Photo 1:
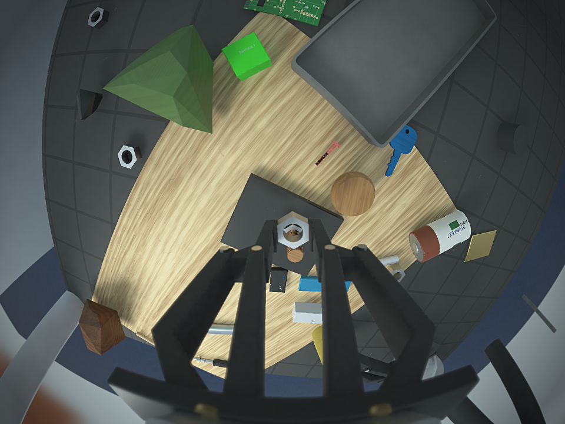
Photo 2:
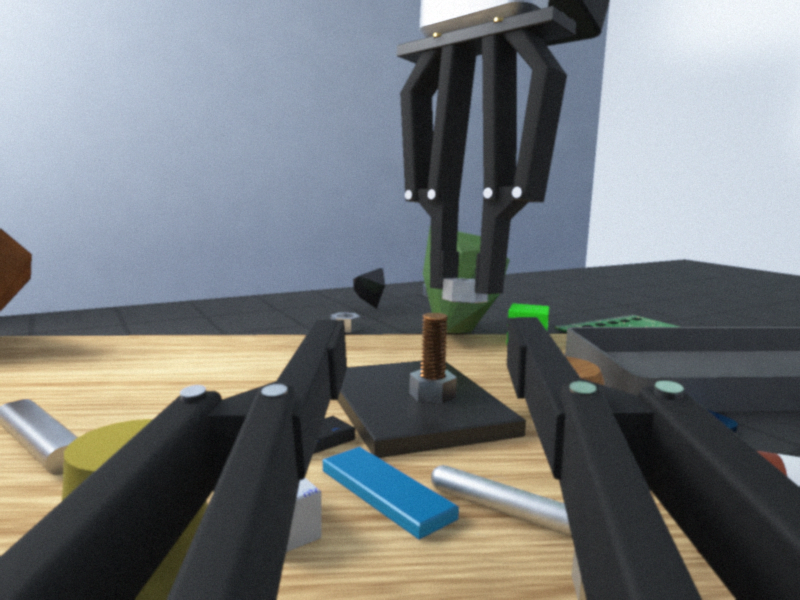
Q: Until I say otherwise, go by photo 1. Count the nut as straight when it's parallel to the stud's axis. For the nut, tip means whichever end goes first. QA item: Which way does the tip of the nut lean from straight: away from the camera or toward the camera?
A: The tip leans 5.5° away from the camera.

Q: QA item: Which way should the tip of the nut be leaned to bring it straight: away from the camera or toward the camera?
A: The tip should be leaned 5.5° toward the camera.

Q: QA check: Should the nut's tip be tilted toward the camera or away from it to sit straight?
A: The tip should be tilted 5.5° toward the camera.

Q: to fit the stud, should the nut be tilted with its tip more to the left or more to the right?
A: left

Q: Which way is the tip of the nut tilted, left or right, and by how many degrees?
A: Right, 2.5 degrees

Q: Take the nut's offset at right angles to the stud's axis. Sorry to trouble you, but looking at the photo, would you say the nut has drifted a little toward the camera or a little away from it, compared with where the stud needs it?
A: toward

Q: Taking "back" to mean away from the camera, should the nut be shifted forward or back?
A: back

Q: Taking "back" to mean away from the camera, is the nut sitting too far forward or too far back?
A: too far forward
